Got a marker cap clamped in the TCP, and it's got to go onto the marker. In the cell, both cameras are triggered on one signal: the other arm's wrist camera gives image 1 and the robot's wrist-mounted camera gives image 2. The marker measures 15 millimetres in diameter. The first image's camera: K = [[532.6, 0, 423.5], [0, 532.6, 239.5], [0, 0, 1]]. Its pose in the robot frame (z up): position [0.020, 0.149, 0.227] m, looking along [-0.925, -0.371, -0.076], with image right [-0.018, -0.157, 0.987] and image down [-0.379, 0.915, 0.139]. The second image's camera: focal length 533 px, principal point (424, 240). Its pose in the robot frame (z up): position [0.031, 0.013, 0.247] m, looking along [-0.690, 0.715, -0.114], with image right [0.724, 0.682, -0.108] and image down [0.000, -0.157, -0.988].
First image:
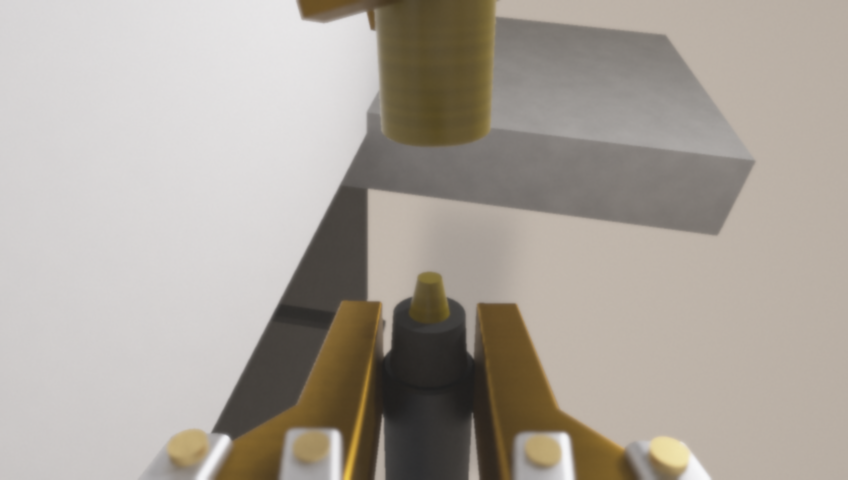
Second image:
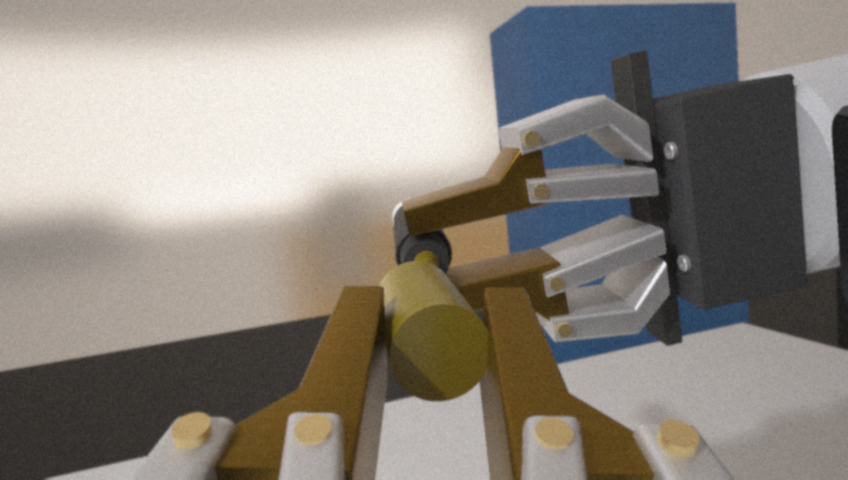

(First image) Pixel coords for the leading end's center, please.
(435, 129)
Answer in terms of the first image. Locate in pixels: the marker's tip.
(429, 277)
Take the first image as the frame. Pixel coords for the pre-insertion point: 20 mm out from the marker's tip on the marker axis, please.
(431, 169)
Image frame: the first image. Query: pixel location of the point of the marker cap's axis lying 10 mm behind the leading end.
(435, 68)
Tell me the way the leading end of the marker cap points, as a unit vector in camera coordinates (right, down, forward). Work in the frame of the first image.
[0.02, 0.87, 0.49]
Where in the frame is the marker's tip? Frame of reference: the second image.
(428, 269)
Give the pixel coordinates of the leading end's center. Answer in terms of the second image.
(414, 298)
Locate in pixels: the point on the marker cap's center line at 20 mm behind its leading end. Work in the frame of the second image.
(429, 329)
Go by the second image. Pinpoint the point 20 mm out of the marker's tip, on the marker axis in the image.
(434, 290)
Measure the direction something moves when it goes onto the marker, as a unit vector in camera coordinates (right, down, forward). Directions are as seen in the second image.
[-0.07, -0.19, 0.98]
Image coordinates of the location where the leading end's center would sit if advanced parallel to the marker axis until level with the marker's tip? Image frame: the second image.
(410, 271)
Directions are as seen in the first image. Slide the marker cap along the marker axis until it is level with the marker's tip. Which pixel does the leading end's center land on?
(433, 264)
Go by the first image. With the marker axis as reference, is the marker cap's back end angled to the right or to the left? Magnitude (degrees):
1 degree left
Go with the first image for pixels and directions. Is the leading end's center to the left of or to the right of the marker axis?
right
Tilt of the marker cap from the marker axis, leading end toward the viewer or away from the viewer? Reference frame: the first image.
away
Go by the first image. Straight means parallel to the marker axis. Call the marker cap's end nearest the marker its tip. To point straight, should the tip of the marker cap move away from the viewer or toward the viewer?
toward
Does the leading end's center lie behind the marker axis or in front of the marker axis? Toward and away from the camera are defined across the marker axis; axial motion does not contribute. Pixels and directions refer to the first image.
behind
